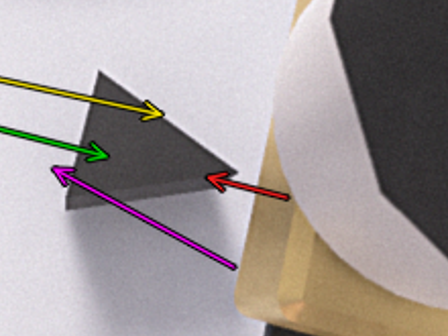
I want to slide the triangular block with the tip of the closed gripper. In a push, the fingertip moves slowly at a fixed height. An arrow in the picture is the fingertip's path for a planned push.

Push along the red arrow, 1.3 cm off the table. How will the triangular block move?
It slides along with almost no turn.
